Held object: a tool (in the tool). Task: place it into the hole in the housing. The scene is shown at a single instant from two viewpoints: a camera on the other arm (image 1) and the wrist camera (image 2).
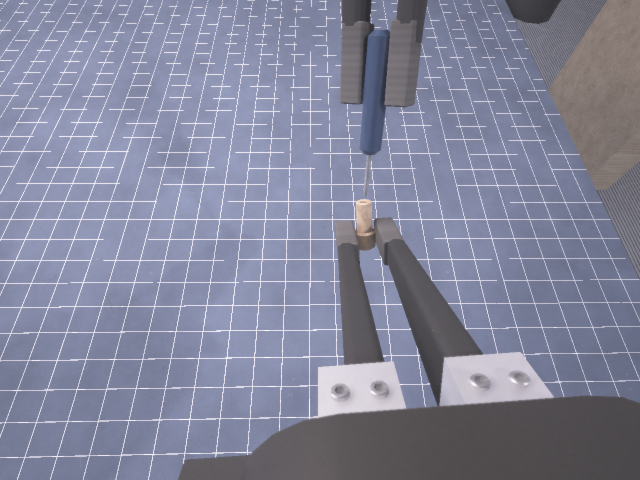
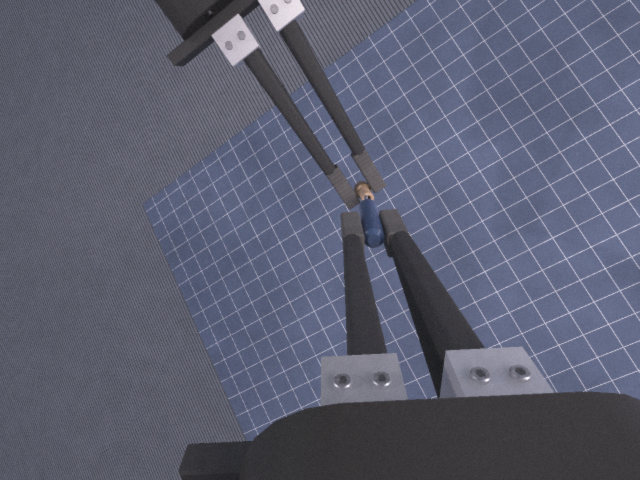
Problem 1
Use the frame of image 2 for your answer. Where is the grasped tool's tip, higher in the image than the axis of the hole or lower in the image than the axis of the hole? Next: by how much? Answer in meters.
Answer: 0.004 m higher

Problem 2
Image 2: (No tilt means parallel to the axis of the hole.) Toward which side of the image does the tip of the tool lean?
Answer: Right

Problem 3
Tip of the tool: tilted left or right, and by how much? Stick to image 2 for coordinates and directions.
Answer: Right by 7°

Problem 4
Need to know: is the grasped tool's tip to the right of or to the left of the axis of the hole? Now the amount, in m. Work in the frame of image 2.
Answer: 0.003 m left

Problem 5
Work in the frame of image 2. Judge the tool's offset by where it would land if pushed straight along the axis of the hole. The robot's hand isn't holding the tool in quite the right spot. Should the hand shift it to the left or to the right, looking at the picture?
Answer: It should shift it to the right.
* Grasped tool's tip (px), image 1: (365, 197)
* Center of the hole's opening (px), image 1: (363, 201)
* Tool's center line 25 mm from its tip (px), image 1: (370, 141)
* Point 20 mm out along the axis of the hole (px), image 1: (362, 159)
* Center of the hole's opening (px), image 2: (368, 198)
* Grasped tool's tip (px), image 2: (365, 194)
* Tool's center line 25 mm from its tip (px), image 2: (368, 209)
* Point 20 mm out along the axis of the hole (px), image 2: (374, 209)
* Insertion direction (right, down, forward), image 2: [-0.08, -0.43, 0.90]
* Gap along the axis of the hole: 0.004 m
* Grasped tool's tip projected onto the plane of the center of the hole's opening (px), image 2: (364, 193)
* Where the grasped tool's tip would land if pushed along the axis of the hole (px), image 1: (365, 204)
